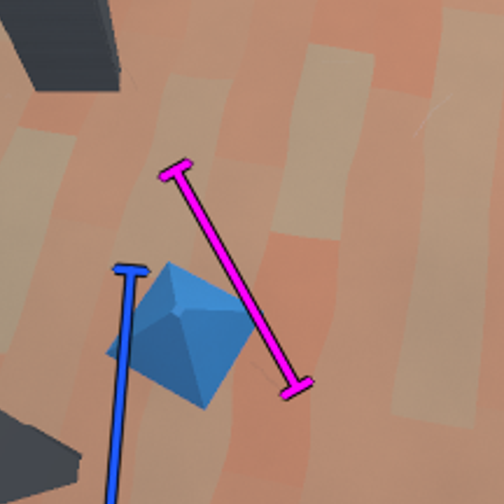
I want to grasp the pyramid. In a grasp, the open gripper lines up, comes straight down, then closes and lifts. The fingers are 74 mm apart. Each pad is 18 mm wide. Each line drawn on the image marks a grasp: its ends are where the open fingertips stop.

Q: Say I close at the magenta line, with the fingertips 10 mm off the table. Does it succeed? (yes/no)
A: no
